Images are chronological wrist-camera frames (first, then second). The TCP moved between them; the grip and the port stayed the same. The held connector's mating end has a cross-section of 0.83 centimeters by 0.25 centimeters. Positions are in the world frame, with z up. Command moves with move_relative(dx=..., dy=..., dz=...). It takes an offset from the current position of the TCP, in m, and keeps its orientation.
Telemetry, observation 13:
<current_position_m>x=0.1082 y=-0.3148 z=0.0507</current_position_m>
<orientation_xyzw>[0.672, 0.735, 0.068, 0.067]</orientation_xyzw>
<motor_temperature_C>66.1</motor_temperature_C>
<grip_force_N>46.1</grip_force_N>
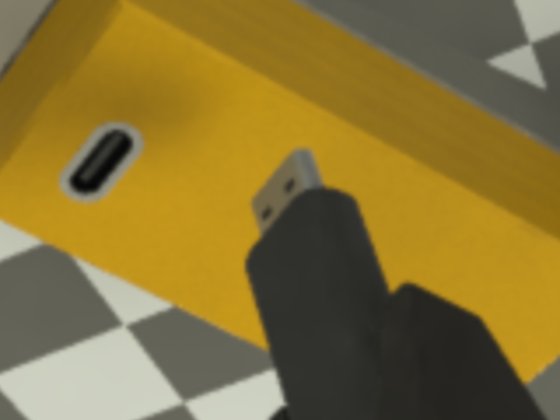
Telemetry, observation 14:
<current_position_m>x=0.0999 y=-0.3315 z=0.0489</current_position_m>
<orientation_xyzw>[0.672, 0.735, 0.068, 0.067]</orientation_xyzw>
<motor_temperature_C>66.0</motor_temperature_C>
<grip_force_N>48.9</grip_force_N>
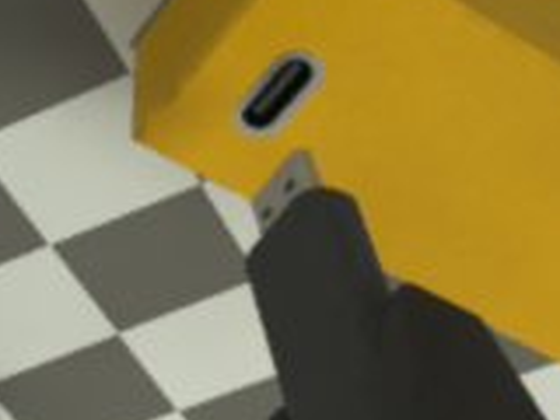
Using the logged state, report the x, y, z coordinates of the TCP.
x=0.0999 y=-0.3315 z=0.0489

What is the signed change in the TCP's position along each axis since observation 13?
x=-0.0083 y=-0.0167 z=-0.0018
